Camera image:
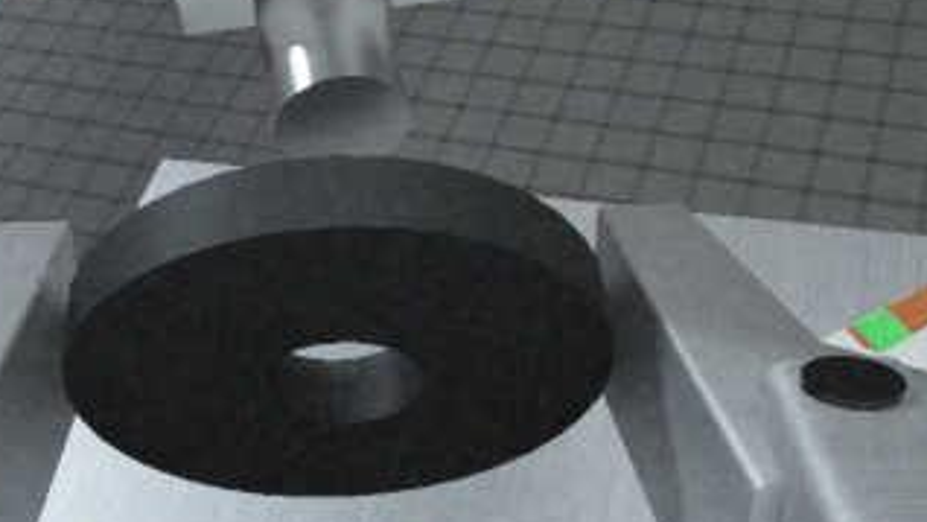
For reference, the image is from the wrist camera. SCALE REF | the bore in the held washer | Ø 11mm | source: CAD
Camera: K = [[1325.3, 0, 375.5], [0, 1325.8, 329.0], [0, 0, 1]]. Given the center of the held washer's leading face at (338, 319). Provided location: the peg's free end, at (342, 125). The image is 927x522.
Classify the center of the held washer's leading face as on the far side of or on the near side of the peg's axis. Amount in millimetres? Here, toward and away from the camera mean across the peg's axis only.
0.8 mm to the far side
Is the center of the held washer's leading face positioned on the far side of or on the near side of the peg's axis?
Far side
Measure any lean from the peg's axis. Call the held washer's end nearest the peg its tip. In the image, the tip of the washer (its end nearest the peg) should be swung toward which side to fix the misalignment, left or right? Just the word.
left
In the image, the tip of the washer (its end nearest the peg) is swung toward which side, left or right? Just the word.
right
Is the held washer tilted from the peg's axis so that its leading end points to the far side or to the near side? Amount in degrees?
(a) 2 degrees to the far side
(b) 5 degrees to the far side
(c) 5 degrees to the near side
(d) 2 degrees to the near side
d
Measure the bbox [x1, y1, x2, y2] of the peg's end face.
[274, 76, 410, 171]
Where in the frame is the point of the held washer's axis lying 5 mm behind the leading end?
(341, 383)
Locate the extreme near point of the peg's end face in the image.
(335, 77)
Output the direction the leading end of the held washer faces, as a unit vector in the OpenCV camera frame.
[-0.05, -0.85, 0.52]
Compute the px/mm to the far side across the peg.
9.2
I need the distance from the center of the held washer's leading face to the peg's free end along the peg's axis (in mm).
16.5
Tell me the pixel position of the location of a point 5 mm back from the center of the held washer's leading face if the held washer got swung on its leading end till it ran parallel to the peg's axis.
(348, 381)
